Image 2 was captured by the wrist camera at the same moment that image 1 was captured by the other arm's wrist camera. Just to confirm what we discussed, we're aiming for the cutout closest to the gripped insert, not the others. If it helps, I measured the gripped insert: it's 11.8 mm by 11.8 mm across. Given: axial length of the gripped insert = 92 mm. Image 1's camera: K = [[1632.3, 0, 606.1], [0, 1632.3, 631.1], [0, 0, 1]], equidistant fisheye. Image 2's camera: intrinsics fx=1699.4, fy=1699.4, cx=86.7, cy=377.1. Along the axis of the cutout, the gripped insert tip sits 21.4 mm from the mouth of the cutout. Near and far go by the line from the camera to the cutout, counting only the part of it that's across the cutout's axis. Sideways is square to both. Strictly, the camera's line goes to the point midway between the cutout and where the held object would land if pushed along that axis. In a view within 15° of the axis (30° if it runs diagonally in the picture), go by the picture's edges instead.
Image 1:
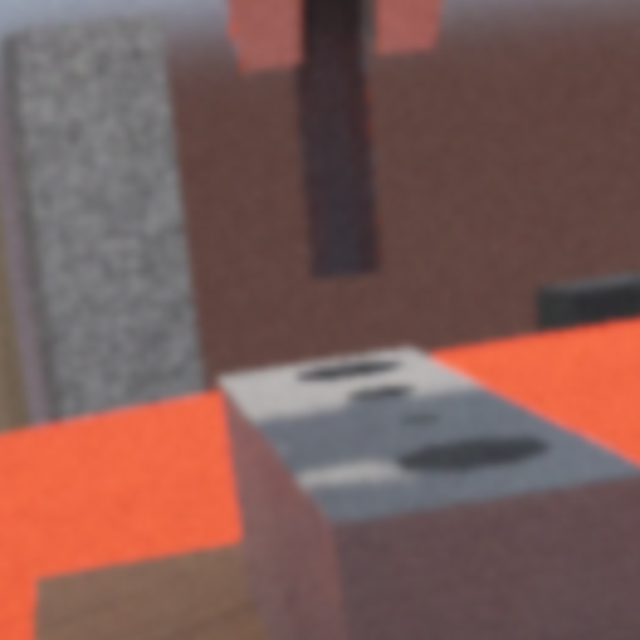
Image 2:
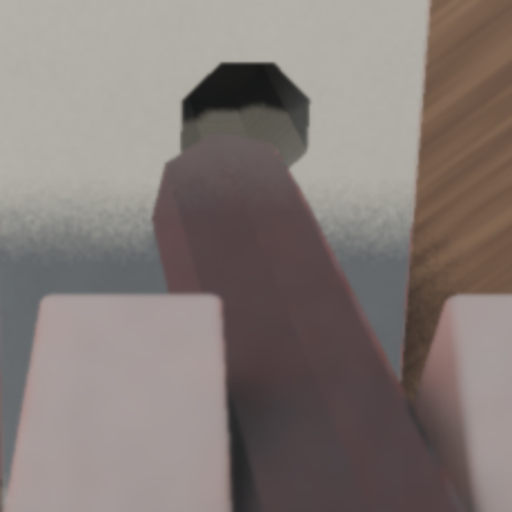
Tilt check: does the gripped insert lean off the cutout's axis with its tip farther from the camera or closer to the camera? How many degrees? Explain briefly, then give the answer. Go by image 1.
If it were straight, the gripped insert would be seen about 86° from end-on
It's seen about 85° from end-on
Its back end leans 86 - 85 = 1° closer to the camera, so its tip points farther from the camera
=> 1° farther

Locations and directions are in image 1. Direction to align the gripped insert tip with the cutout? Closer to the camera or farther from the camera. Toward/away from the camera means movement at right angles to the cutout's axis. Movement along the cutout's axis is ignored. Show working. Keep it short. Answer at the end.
Image 1: tip at [346, 272], cutout at [380, 392]
Image 2: tip at [226, 205], cutout at [244, 126]
Let g be the gap along the axis, d the offset away from image 1's camera, and s the offset to the right in image 1
s ≈ -3.4 mm
In image 1 it looks 20.9 mm out along the axis: 0.99 g + 0.15 d = 20.9
In image 2 it looks 5.4 mm out along the axis: 0.27 g - 0.81 d + 0.53 s = 5.4
Solving: g = 21.4 mm, d = -1.8 mm
=> Farther
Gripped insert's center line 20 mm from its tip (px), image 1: [337, 156]
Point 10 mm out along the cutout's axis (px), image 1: [374, 335]
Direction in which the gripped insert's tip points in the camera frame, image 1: [0.06, 0.95, 0.32]
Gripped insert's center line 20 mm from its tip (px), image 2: [258, 290]
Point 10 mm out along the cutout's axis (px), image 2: [256, 154]
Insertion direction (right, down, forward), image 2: [-0.02, -0.39, 0.92]
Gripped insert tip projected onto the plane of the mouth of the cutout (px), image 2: [205, 139]
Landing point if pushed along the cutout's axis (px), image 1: [361, 396]
